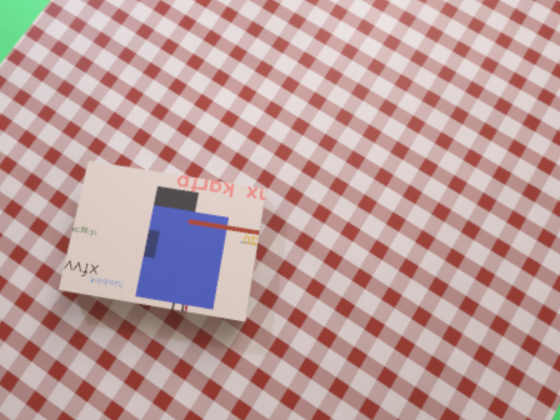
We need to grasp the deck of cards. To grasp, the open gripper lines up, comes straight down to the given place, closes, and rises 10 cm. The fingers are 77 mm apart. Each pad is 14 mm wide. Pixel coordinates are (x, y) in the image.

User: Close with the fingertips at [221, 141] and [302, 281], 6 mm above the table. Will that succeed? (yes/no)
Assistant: no
